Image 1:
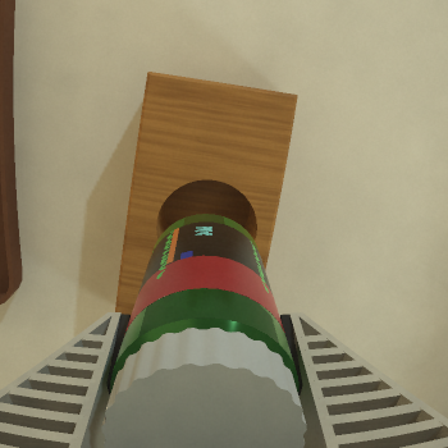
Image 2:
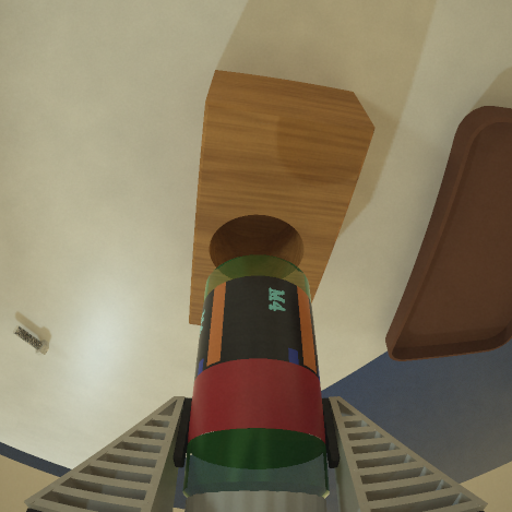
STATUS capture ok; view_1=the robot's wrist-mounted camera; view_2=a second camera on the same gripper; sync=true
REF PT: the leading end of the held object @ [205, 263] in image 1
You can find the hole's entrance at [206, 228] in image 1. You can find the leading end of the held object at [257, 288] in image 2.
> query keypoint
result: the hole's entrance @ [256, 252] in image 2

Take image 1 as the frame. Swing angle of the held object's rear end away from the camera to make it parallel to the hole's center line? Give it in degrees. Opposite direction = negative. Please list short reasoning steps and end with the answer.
If it were straight, the held object would be seen about 22° from end-on
It's seen about 22° from end-on
Its rear end leans 22 - 22 = 0°
Answer: 0

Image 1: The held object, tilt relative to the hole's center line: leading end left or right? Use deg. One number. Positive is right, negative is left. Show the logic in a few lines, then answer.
Leading end at [205, 263]
50 mm back along its center line: [205, 336]
If it were straight, that would be at [205, 336]
The difference has a component of 0.0 px right
At about 4.06 px/mm, that's 0.0 / 4.06 = 0.0 mm
Its rear end leans asin(0.0 / 50) = 0° that way
Answer: 0

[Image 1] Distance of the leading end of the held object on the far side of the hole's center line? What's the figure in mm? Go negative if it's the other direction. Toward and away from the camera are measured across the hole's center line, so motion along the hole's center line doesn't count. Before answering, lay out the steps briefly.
Image 1: leading end at [205, 263], hole at [206, 228]
Image 2: leading end at [257, 288], hole at [256, 252]
Let g be the gap along the axis, d the offset away from image 1's camera, and s the offset to the right in image 1
s ≈ -0.4 mm
In image 1 it looks 12.4 mm out along the axis: 0.3 g + 0.95 d = 12.4
In image 2 it looks 13.2 mm out along the axis: 0.68 g - 0.73 d = 13.2
Solving: g = 25.0 mm, d = 5.2 mm
Answer: 5.2
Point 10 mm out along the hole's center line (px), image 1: [206, 236]
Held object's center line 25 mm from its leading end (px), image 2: [257, 345]
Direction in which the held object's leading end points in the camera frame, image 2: [0.02, -0.62, 0.79]
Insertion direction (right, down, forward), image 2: [0.02, -0.62, 0.79]
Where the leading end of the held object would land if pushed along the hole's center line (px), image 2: [257, 243]
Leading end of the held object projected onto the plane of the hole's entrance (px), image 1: [205, 241]

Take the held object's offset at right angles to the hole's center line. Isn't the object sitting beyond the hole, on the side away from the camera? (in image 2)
No
